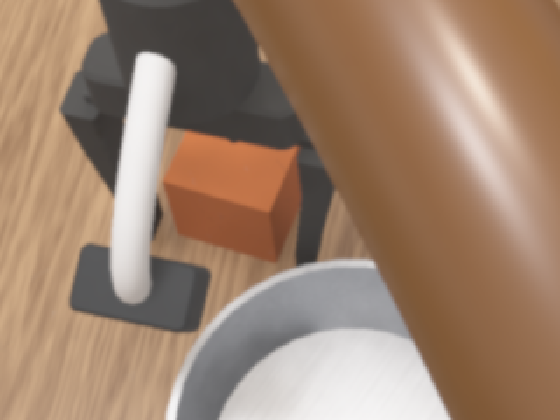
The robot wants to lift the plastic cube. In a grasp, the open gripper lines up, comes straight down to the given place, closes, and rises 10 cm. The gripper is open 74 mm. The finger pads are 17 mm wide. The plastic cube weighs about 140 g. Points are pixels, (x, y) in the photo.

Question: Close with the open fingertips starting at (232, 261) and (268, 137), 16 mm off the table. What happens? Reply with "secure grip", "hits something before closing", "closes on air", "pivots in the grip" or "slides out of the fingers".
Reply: secure grip
